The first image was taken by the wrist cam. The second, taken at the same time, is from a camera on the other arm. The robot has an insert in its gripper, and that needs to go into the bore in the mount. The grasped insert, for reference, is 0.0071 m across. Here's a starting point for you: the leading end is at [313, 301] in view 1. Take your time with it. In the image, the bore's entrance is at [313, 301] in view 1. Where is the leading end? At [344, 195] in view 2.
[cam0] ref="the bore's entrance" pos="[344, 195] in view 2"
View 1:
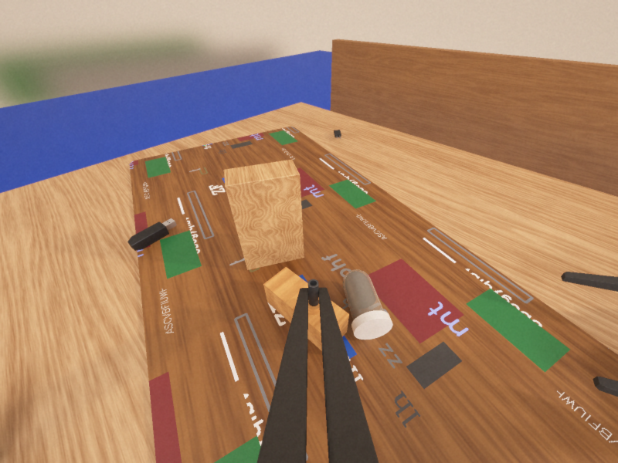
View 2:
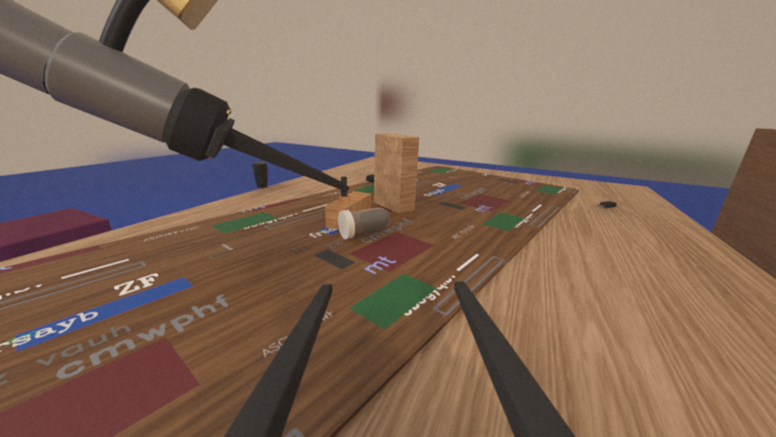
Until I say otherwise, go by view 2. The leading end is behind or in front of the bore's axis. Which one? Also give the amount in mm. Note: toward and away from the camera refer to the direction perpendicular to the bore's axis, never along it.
0.0 mm
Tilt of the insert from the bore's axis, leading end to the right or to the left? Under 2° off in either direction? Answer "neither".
neither
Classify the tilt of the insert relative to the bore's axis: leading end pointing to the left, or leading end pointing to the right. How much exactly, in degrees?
0.4° left
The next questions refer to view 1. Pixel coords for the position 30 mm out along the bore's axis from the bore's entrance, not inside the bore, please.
[313, 274]
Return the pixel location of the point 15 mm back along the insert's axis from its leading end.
[313, 288]
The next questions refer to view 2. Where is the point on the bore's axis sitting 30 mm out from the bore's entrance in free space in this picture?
[343, 168]
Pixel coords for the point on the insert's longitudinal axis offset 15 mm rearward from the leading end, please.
[344, 182]
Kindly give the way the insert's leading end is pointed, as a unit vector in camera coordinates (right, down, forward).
[-0.04, 0.94, 0.34]
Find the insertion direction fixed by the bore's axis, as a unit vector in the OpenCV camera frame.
[-0.03, 0.94, 0.35]
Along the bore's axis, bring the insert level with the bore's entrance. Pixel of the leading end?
[344, 195]
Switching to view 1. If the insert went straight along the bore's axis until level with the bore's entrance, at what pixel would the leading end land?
[313, 301]
